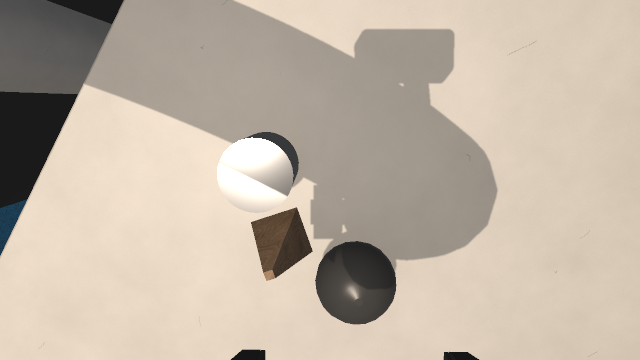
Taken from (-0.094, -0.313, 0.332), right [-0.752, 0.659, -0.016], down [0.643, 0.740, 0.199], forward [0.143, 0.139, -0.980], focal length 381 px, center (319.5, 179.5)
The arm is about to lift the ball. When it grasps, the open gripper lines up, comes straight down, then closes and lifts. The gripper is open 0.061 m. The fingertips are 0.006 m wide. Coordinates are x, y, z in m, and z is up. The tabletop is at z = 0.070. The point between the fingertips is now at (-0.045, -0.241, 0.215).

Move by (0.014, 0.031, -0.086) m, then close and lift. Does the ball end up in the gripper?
No

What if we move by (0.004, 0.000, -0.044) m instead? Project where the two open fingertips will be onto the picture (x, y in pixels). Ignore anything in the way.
(274, 299) and (407, 301)

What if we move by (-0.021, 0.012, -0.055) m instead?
(331, 274) and (458, 275)

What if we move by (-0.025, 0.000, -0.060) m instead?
(322, 247) and (447, 248)

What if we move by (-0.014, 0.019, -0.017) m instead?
(332, 340) and (489, 342)

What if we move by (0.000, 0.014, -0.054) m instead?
(302, 304) and (427, 305)

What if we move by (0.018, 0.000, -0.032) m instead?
(246, 333) and (387, 334)
